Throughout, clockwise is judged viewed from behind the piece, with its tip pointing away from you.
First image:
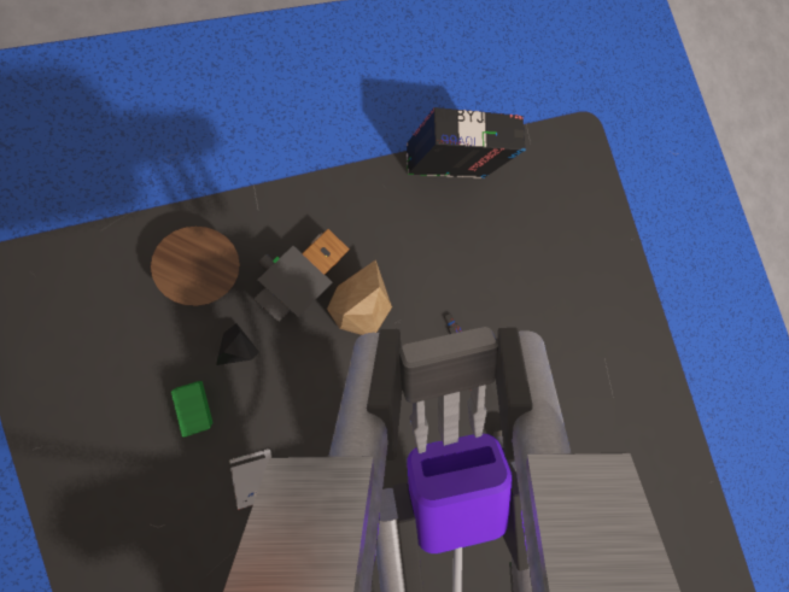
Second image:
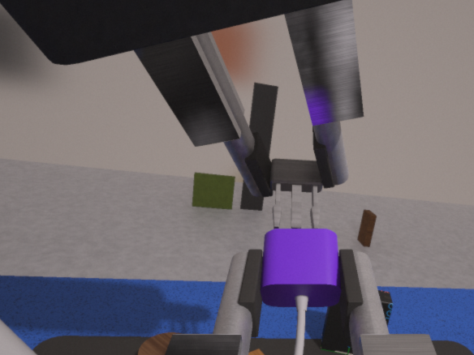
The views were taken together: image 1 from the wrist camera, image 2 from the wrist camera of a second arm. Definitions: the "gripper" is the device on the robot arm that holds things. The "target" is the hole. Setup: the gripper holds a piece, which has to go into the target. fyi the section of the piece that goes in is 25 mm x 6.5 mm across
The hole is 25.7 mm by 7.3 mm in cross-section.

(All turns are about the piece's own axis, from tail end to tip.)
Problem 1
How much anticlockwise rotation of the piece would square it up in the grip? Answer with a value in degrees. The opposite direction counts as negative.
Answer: -17.5
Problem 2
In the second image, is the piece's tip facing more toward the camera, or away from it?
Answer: toward
